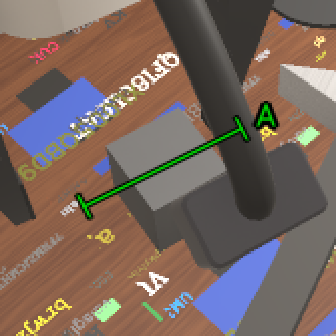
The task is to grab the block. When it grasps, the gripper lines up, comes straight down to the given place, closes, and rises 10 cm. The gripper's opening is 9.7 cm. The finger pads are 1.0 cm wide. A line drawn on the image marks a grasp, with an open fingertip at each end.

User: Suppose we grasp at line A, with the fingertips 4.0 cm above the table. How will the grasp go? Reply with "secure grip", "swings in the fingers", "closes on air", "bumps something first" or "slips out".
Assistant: secure grip
